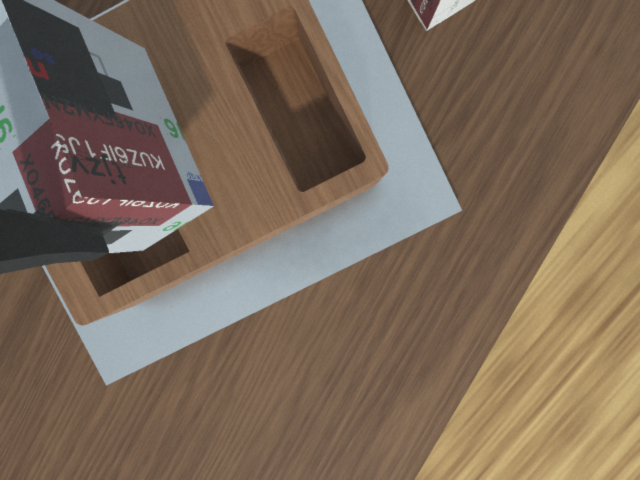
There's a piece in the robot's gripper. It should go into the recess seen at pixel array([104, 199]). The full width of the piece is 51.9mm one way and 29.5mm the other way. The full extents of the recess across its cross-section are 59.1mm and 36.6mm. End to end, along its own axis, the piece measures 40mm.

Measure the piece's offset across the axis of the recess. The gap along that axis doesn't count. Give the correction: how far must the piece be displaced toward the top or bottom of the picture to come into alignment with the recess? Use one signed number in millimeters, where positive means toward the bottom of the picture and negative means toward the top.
+17.9 mm

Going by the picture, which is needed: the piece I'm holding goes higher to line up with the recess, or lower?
lower

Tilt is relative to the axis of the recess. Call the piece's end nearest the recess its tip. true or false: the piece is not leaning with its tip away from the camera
true

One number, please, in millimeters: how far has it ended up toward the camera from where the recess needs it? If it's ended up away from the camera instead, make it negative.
+19.7 mm

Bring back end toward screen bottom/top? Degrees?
Toward screen top, 5°

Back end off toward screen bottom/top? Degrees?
Toward screen bottom, 5°

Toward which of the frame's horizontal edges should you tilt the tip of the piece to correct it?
Toward the bottom edge
